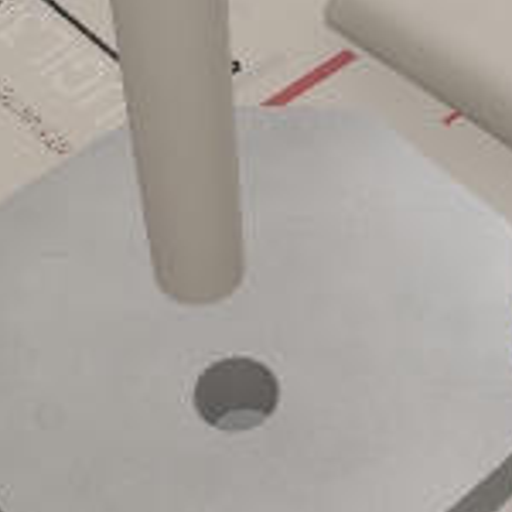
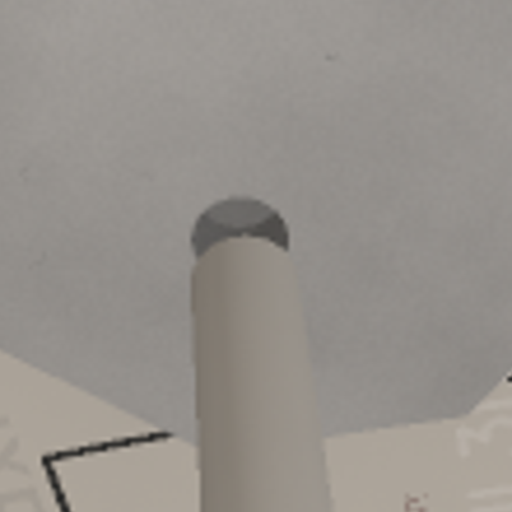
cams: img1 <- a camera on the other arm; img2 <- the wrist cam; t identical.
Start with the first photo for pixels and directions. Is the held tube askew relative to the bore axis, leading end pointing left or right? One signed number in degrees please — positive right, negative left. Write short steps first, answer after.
Leading end at (199, 268)
30 mm back along its center line: (181, 119)
If it were straight, that would be at (173, 122)
The difference has a component of 8.9 px right
At about 8.23 px/mm, that's 8.9 / 8.23 = 1.1 mm
Its tail end leans asin(1.1 / 30) = 2° that way, so its leading end points left
=> -2
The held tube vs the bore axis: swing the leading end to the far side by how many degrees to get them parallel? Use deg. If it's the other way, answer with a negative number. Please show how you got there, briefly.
Leading end at (199, 268)
30 mm back along its center line: (181, 119)
If it were straight, that would be at (173, 122)
The difference has a component of 1.7 px to the far side
At about 5.91 px/mm, that's 1.7 / 5.91 = 0.3 mm
Its tail end leans asin(0.3 / 30) = 1° that way, so its leading end points to the near side
=> 1
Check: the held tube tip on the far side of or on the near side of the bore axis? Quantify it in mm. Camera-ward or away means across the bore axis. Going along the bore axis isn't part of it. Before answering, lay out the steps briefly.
The first photo: leading end at (199, 268), bore at (236, 393)
The second photo: leading end at (243, 281), bore at (240, 239)
Let g be the gap along the axis, d the offset away from the first photo's camera, and s the offset to the right in the first photo
s ≈ -2.1 mm
In the first photo it looks 18.3 mm out along the axis: 0.51 g + 0.86 d + 0.01 s = 18.3
In the second photo it looks 5.3 mm out along the axis: 0.47 g - 0.83 d + 0.31 s = 5.3
Solving: g = 24.6 mm, d = 6.7 mm
=> 6.7 mm to the far side
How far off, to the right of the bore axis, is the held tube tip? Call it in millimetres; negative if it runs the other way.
-2.1
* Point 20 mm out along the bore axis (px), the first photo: (223, 322)
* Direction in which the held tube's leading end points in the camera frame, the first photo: [-0.02, 0.58, 0.82]
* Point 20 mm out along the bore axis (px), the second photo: (241, 311)
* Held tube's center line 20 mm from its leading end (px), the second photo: (252, 368)
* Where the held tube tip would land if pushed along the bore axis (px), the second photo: (241, 195)
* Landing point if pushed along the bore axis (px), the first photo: (216, 360)
